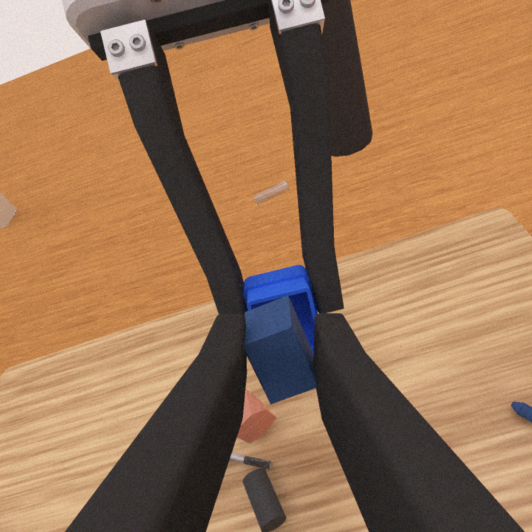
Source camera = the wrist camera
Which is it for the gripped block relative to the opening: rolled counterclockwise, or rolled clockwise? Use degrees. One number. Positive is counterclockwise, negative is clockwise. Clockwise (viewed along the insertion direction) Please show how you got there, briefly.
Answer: Across its leading end, its midline runs from (259,338) to (298,322)
Matched to the opening, that would run from (258,335) to (299,325)
So it's rolled about 9° counterclockwise
Answer: 9
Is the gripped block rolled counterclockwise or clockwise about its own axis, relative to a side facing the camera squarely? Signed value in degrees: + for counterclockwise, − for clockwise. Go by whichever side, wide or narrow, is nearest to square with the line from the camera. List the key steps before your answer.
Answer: Across its leading end, its midline runs from (259,338) to (298,322)
Square to the camera, that would run from (257,331) to (300,329)
So it's rolled about 20° counterclockwise
Answer: 20
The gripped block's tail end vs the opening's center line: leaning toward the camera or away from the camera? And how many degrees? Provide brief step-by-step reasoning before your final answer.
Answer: Leading end at (279,330)
20 mm back along its center line: (280,359)
If it were straight, that would be at (283,358)
The difference has a component of 0.3 px away from the camera
At about 2.87 px/mm, that's 0.3 / 2.87 = 0.1 mm
Its tail end leans asin(0.1 / 20) = 0° that way
Answer: 0°
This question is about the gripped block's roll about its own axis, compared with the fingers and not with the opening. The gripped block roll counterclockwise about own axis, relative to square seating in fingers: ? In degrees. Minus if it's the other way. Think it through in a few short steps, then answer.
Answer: Across its leading end, its midline runs from (259,338) to (298,322)
Square in the fingers, that would run from (257,330) to (300,330)
So it's rolled about 23° counterclockwise
Answer: 23
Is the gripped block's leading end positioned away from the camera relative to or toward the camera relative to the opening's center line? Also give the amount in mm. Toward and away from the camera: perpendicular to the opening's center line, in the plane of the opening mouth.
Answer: toward, 3.3 mm
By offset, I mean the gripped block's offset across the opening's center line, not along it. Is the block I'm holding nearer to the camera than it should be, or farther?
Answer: It's nearer than it should be.
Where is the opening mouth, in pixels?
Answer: (287,331)
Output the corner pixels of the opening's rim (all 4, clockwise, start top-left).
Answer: (250,305), (306,291), (322,357), (268,370)
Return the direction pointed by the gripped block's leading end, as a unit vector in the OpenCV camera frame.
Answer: [0.00, -0.29, 0.96]
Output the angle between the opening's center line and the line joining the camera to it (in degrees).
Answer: 26°
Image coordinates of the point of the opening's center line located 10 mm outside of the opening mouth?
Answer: (289,344)
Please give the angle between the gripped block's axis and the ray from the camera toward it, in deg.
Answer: 27°
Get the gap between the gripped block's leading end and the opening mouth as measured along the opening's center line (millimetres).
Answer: 4.5 mm
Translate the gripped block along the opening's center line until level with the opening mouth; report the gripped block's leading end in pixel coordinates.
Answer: (278,325)
